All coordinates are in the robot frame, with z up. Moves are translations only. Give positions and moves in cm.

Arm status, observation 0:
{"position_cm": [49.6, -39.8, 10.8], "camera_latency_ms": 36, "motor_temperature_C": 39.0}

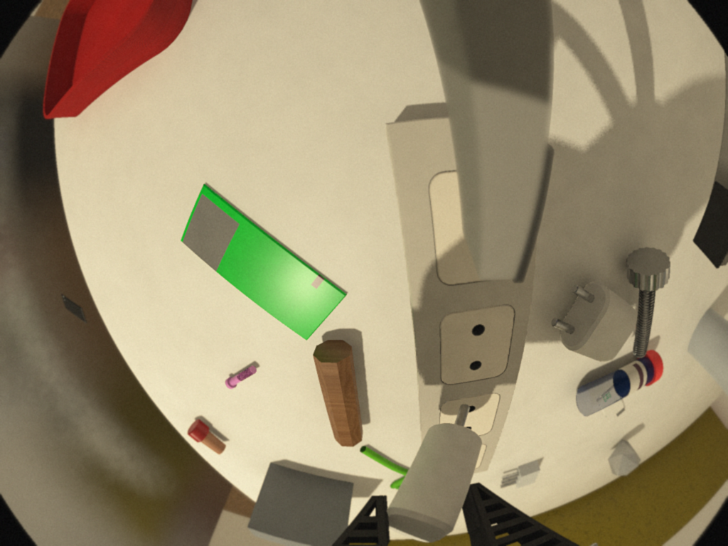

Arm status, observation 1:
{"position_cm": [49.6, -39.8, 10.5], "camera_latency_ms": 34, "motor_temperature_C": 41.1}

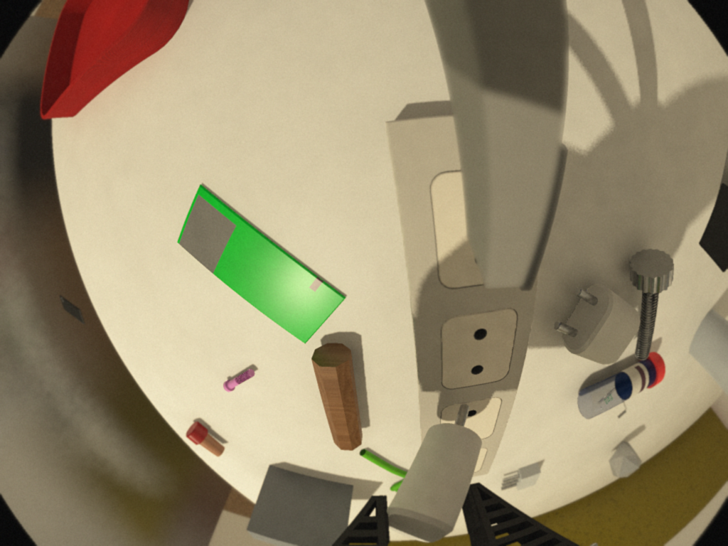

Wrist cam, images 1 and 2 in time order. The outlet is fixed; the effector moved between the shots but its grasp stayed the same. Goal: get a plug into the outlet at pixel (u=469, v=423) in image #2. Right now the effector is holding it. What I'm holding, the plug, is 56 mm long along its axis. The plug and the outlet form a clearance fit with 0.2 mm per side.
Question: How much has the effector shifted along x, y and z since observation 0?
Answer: [0.0, 0.0, -0.3]
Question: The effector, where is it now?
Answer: [49.6, -39.8, 10.5]
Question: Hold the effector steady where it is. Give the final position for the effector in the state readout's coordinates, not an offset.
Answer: [49.6, -39.8, 10.5]
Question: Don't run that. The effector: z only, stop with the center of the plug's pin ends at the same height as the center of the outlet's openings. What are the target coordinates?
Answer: [49.6, -39.8, 9.8]
